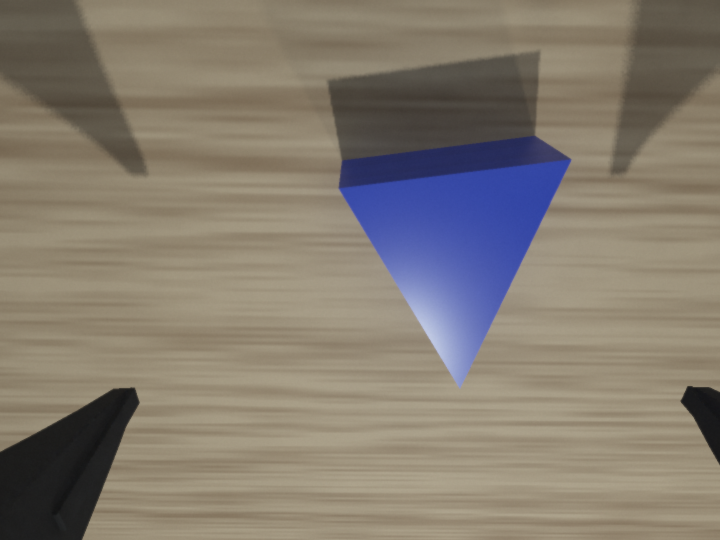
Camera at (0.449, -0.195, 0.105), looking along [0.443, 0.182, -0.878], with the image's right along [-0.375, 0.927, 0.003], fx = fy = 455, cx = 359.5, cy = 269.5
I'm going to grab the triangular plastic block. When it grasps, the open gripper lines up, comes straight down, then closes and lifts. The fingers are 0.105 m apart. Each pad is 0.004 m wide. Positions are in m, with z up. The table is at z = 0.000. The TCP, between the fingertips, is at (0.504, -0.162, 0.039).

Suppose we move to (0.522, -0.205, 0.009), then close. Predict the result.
A finger hits the triangular plastic block on the way in.

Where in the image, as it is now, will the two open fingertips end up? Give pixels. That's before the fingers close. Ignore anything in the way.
(1, 311) and (421, 310)

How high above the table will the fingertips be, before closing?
0.009 m
